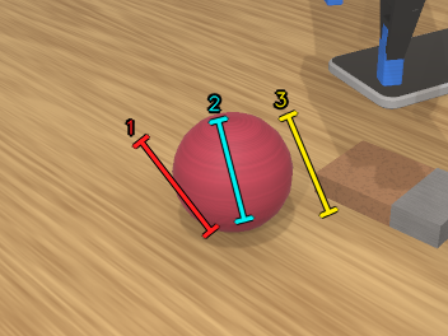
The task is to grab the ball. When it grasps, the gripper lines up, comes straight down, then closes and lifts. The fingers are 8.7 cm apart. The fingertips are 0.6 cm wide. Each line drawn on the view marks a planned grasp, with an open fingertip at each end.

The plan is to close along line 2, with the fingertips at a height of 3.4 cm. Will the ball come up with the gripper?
Yes
